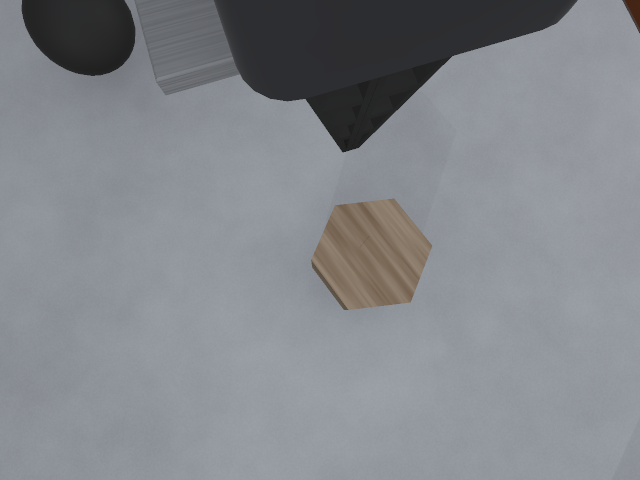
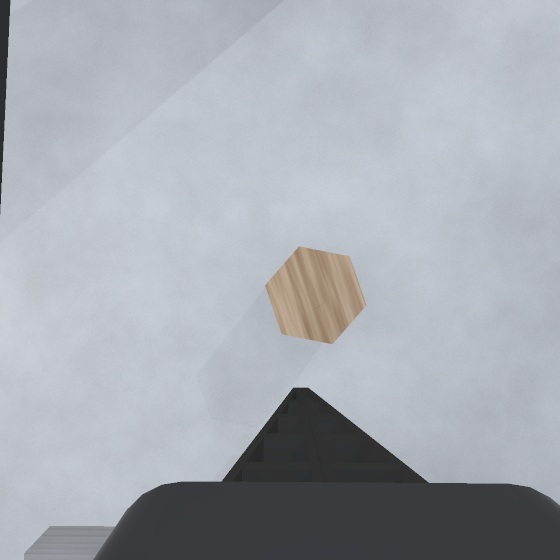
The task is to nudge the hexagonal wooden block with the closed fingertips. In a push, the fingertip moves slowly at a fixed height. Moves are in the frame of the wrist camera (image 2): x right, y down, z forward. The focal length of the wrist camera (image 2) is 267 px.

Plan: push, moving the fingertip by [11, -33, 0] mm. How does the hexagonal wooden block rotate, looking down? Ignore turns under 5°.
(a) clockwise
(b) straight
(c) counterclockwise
c
